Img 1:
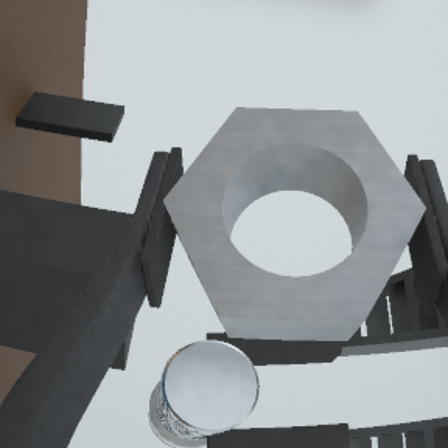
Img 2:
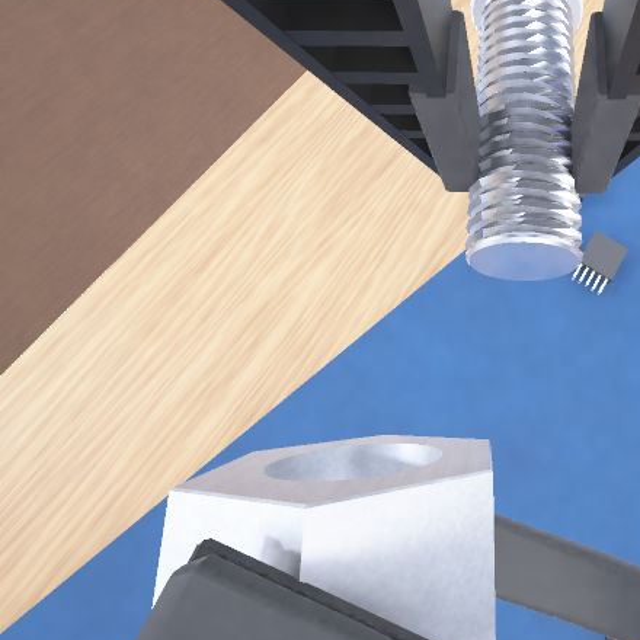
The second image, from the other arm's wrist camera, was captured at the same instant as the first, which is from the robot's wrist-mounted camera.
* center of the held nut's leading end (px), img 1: (291, 245)
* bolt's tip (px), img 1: (211, 385)
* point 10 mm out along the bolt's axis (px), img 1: (215, 380)
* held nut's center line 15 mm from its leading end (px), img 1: (294, 218)
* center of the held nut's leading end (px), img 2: (357, 459)
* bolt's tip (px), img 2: (524, 263)
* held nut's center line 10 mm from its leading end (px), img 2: (353, 539)
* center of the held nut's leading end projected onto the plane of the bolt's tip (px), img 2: (389, 237)
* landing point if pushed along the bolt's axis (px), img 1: (259, 294)

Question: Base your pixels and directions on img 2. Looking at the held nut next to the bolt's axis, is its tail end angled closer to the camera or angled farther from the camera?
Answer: farther

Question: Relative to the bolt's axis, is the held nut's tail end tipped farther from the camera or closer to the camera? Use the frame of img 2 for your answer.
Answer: farther

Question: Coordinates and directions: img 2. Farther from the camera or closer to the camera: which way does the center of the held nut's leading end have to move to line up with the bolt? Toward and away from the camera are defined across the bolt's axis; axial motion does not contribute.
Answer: farther

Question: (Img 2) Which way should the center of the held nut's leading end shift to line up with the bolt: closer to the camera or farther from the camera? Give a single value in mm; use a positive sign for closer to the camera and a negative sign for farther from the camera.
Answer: -9

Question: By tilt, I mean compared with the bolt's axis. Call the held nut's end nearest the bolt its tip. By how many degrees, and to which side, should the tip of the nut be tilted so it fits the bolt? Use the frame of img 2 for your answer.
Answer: 4° to the right

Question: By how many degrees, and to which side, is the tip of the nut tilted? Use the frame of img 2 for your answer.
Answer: 4° to the left

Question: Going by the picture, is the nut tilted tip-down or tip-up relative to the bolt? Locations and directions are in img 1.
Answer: tip-up
